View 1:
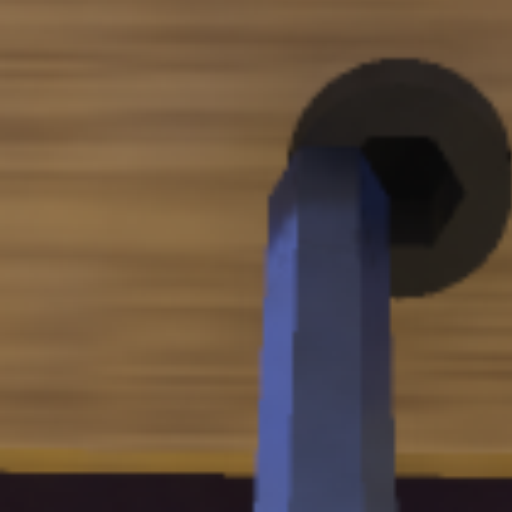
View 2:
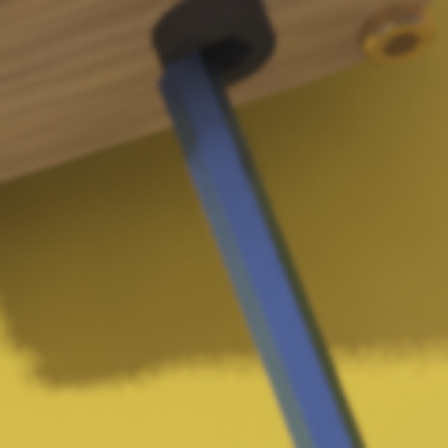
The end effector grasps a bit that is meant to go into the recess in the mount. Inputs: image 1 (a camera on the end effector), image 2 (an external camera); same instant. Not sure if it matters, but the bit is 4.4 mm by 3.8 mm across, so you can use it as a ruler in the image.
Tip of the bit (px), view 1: (328, 193)
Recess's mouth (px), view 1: (400, 192)
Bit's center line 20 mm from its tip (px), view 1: (326, 386)
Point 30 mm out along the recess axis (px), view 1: (404, 509)
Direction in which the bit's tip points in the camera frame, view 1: [0.01, -0.44, 0.90]
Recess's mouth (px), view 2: (220, 57)
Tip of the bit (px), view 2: (185, 70)
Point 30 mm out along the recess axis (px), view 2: (360, 420)
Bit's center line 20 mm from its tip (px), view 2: (275, 305)
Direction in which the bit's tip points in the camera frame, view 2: [-0.35, -0.75, 0.56]
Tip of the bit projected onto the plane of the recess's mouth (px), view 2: (184, 68)
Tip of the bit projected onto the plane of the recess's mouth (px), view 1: (328, 192)
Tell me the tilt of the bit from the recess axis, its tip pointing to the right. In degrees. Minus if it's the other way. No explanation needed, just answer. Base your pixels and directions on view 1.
0
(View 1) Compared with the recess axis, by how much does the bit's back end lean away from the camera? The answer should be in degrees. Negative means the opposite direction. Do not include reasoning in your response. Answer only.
-1
